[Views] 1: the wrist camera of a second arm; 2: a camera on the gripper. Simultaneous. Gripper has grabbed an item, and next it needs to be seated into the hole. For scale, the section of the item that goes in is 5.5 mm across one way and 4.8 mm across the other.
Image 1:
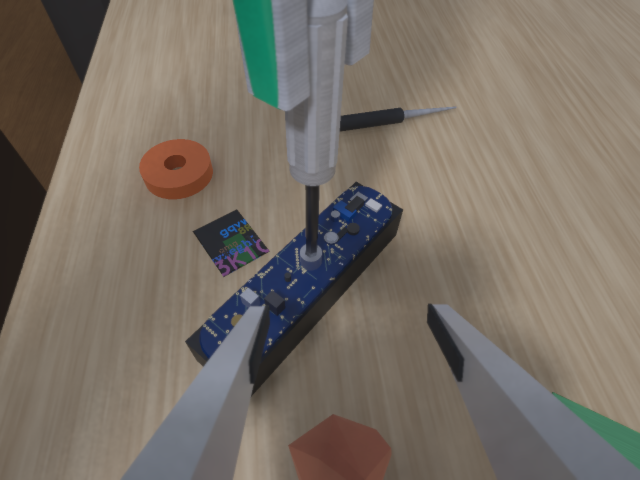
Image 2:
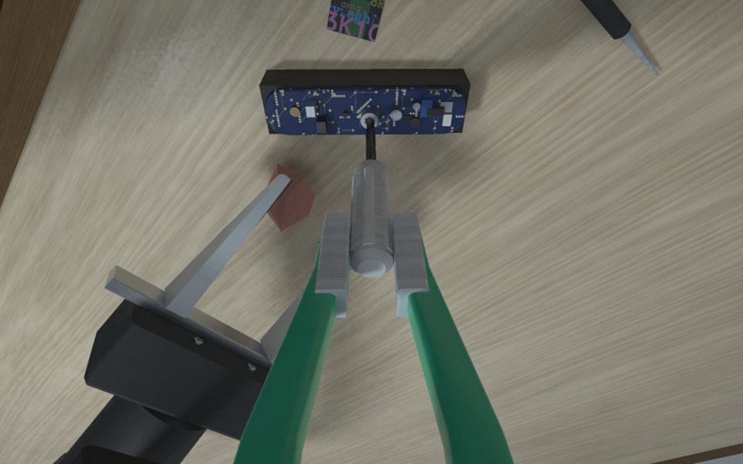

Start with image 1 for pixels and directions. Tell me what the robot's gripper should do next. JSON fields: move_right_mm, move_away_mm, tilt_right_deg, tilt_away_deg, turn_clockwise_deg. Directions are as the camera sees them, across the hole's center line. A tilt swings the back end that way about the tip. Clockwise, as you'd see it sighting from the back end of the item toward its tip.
{"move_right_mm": -0.4, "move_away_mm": -0.6, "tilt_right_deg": 0, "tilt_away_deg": 0, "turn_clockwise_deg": 0}
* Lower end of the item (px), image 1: [311, 249]
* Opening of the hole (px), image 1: [311, 252]
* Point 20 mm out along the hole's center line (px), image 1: [311, 226]
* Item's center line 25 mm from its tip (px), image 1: [312, 215]
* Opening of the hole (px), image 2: [369, 121]
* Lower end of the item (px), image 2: [370, 122]
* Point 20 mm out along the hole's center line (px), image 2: [369, 138]
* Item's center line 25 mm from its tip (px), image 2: [370, 144]
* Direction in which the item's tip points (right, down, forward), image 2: [-0.01, -0.70, 0.72]
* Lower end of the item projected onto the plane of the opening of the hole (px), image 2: [370, 121]
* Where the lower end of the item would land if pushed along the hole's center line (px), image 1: [311, 251]
